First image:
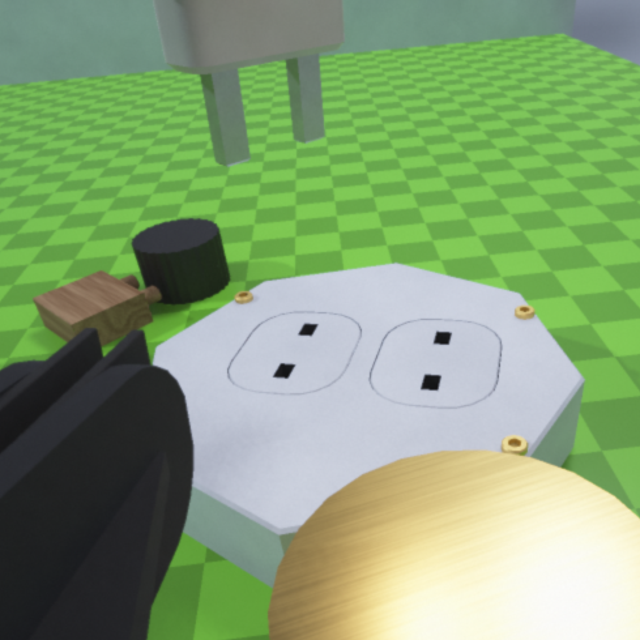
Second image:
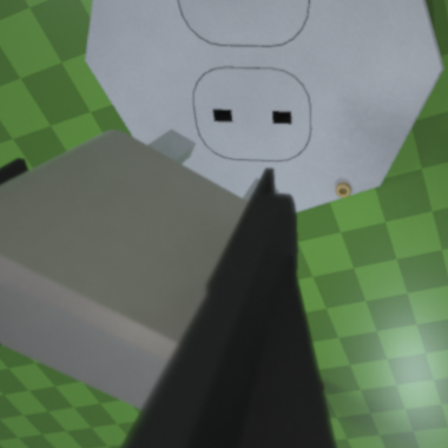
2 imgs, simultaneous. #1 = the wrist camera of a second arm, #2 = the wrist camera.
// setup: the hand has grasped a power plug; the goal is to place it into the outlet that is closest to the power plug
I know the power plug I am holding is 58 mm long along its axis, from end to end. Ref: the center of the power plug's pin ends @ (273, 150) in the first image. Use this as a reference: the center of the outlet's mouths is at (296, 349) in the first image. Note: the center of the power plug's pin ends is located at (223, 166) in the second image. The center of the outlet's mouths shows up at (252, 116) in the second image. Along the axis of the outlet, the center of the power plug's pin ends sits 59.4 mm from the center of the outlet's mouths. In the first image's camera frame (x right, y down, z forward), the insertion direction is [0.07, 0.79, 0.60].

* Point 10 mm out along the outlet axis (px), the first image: (291, 319)
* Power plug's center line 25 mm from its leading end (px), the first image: (257, 21)
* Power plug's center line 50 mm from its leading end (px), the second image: (102, 302)
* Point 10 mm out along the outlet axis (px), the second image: (245, 125)
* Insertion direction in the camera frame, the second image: [0.09, -0.48, 0.87]
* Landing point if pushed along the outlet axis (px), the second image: (274, 99)
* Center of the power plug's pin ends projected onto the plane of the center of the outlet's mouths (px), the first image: (308, 367)

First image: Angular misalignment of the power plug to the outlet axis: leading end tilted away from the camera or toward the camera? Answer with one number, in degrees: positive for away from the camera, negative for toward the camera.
0

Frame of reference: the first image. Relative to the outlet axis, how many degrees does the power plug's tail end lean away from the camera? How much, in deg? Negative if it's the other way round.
0

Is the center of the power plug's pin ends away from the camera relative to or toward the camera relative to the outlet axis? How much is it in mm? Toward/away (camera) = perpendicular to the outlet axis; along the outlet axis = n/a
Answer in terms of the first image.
Toward, 10.4 mm

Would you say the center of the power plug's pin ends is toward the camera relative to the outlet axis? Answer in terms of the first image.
Yes

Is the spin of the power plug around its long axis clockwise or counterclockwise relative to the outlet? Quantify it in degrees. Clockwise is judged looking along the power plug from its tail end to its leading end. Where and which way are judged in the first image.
Clockwise, 30°

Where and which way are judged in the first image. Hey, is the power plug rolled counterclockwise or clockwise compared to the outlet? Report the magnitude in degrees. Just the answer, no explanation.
Clockwise, 30°

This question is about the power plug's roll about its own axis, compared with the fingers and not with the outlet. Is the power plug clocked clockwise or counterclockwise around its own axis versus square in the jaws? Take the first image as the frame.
Clockwise
